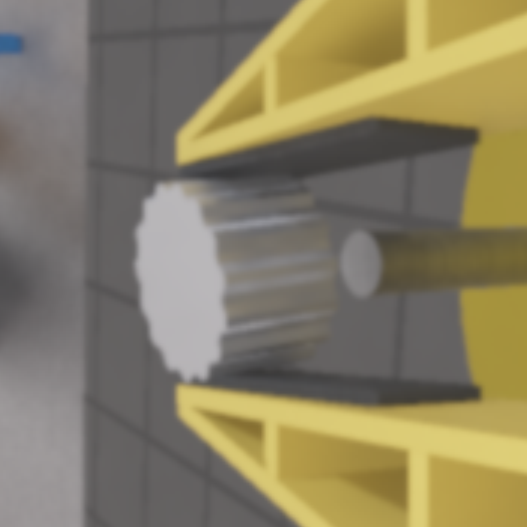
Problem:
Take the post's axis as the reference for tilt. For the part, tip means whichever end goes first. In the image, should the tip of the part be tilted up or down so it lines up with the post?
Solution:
down
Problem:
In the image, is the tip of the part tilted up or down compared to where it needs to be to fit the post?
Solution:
up
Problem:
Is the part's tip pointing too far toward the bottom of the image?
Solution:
No
